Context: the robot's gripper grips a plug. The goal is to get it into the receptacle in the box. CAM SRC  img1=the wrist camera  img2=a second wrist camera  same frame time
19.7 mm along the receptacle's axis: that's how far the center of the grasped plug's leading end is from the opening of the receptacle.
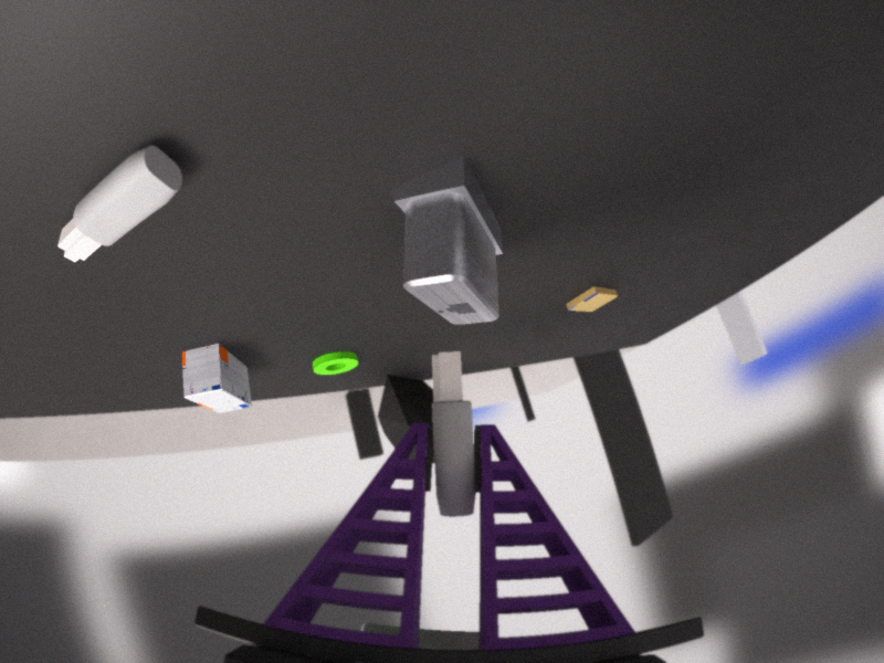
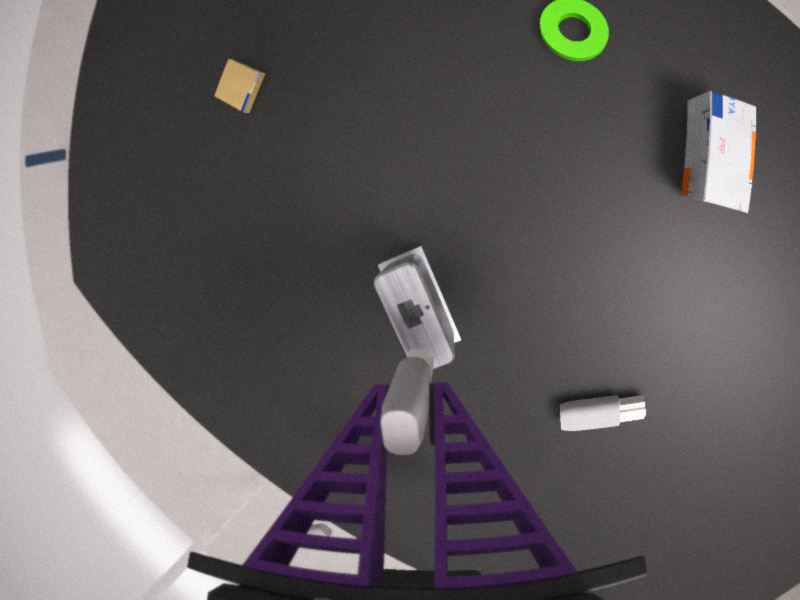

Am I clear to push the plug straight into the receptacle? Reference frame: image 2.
Not yet. Twist the plug 19.1° counterclockwise, as seen from its back end. Move the plug 9.0 mm left and 12.1 mm to the near side. Then guide it straight in.
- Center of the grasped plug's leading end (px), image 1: (449, 355)
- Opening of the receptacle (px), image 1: (463, 308)
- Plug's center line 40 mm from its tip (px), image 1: (455, 483)
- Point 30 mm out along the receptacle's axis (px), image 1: (464, 391)
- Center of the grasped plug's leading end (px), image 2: (419, 362)
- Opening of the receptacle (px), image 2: (409, 314)
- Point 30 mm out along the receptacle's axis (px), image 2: (401, 338)
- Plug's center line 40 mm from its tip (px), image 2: (404, 416)
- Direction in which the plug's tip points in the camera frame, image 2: [0.14, -0.25, 0.96]
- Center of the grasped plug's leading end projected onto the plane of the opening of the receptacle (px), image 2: (422, 344)
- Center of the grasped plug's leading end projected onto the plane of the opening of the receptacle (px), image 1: (449, 295)
